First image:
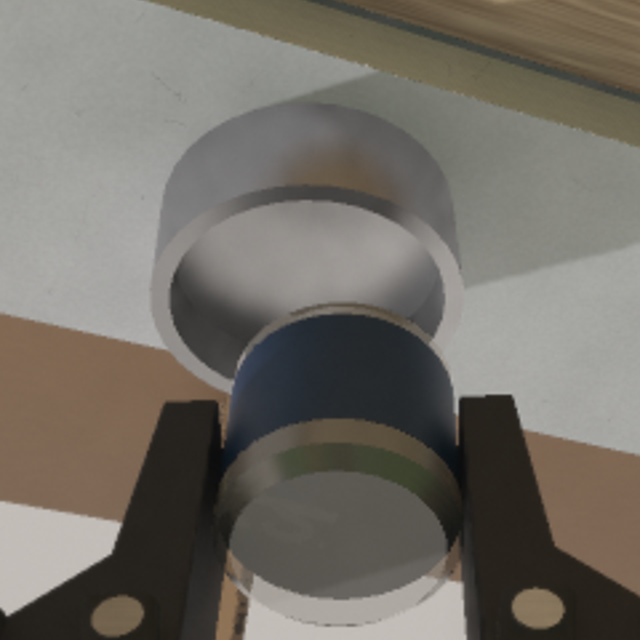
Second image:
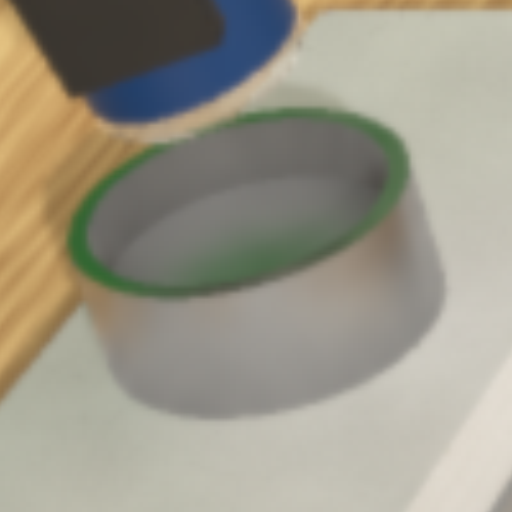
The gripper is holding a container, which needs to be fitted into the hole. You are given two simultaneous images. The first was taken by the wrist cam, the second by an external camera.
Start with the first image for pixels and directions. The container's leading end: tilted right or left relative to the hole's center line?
Right

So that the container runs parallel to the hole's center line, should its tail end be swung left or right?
Right

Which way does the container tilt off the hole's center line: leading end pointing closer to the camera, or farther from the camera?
Farther

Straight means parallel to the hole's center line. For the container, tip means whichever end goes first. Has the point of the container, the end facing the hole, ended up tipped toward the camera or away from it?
Away from it
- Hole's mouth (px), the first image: [308, 305]
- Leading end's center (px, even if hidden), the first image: [343, 381]
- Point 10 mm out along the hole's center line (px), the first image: [308, 361]
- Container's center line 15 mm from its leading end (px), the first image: [341, 464]
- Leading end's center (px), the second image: [206, 83]
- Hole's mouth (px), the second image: [235, 199]
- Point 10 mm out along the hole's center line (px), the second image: [212, 129]
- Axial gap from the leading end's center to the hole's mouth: 13.8 mm
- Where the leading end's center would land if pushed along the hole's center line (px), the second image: [237, 180]
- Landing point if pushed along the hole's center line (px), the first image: [341, 303]
